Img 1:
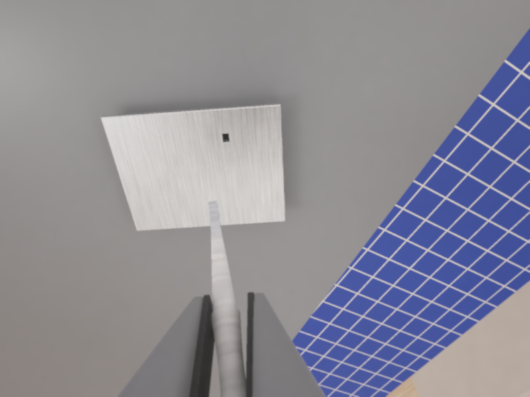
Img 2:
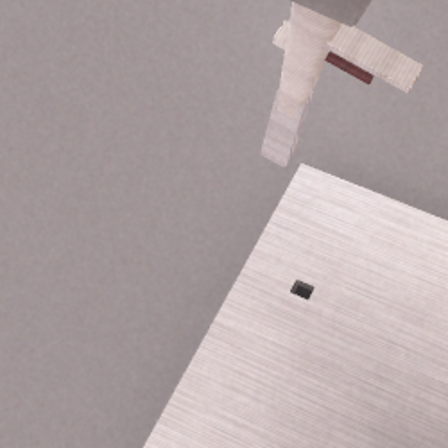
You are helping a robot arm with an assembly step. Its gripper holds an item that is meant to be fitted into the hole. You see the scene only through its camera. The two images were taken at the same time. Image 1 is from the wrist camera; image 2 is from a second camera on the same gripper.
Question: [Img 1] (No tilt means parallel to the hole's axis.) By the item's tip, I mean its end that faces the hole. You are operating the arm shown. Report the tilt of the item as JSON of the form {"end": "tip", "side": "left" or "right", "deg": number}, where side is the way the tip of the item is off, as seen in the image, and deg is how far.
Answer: {"end": "tip", "side": "left", "deg": 13}
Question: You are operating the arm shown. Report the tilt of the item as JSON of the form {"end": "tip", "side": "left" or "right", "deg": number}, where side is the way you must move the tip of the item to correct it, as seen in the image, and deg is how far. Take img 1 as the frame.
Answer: {"end": "tip", "side": "right", "deg": 13}
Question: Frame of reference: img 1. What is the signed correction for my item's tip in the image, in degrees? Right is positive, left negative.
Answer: 13°
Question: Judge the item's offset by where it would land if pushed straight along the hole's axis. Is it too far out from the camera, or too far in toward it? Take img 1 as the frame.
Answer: Too far out from the camera, 3 mm.
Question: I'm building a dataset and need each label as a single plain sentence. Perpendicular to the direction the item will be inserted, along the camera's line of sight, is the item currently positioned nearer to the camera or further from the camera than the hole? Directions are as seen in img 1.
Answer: It is positioned further from the camera.
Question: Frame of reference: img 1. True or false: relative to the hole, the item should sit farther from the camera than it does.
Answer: False
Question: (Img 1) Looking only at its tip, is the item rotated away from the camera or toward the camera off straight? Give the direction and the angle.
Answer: Toward the camera, 11°
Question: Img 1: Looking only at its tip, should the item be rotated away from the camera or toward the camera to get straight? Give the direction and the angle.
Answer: Away from the camera, 11°
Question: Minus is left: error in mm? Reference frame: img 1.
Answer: 1 mm
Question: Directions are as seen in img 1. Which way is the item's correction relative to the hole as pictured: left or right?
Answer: Left
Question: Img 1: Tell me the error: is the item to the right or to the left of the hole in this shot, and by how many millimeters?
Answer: To the right, 1 millimeter
